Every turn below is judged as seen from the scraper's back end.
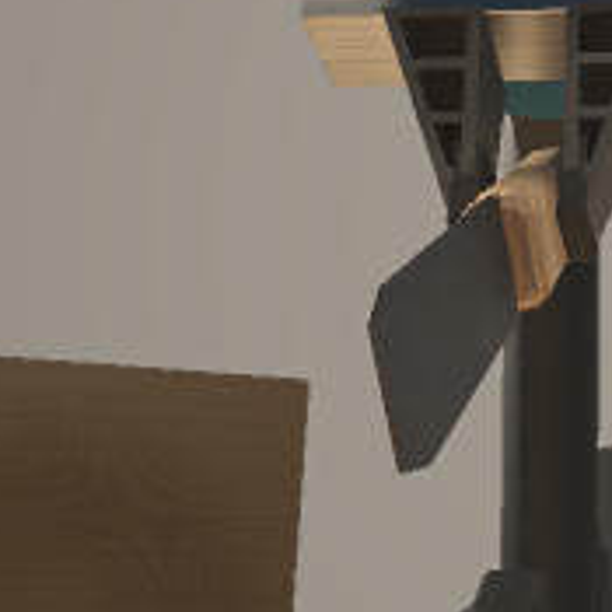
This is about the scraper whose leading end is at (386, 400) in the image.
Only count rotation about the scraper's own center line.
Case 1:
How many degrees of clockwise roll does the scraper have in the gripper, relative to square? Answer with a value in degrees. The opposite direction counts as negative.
6
